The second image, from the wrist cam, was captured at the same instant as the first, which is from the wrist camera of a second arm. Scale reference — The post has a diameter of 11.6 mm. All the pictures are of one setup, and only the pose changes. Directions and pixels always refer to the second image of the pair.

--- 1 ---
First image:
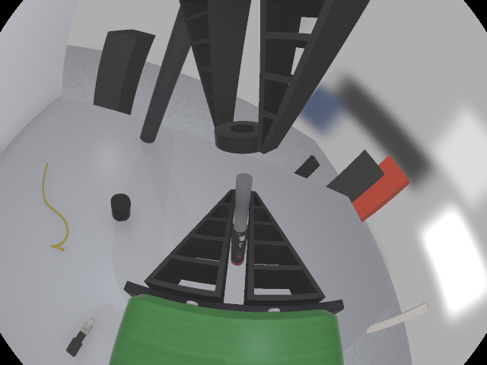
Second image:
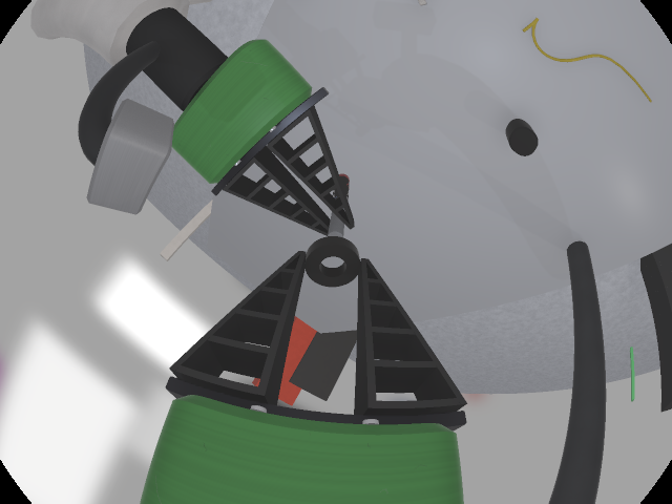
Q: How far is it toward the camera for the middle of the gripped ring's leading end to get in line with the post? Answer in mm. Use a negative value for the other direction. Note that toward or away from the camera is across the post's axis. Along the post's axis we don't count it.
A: -4
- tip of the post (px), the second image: (335, 238)
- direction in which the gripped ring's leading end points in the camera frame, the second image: [-0.03, -0.59, 0.80]

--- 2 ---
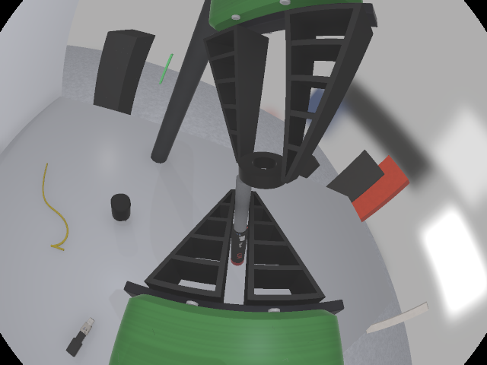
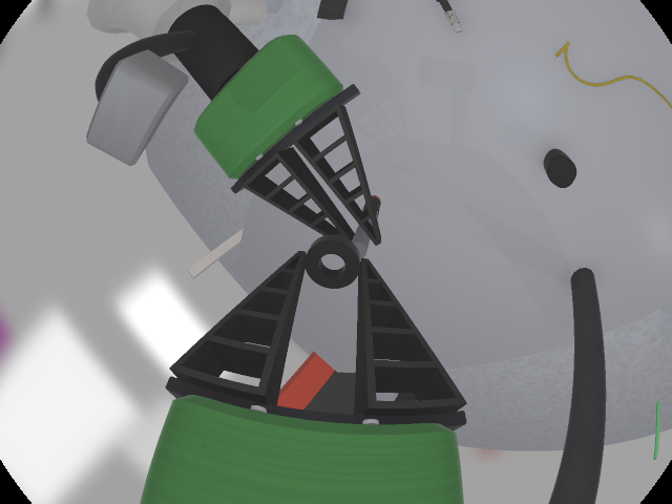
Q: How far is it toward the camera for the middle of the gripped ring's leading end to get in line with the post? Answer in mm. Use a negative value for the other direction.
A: +7
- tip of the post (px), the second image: (357, 251)
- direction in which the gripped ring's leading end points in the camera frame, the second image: [0.12, -0.45, 0.89]

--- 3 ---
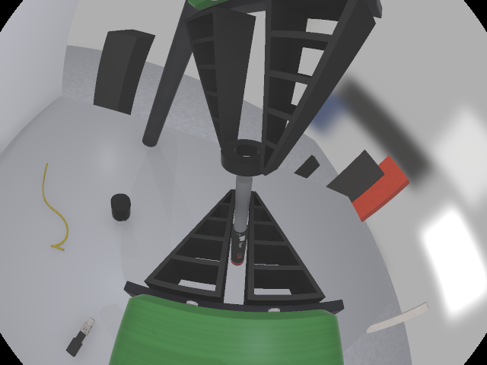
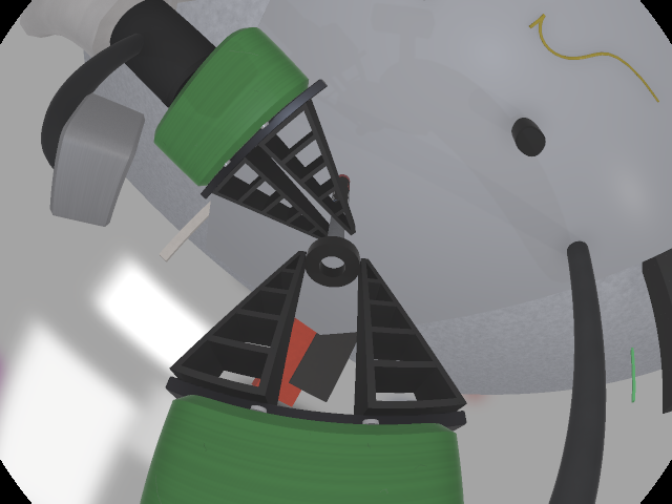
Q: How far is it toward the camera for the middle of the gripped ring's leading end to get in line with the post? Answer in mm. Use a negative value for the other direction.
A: 0
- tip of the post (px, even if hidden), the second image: (334, 245)
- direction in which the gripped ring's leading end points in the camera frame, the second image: [0.06, -0.58, 0.81]
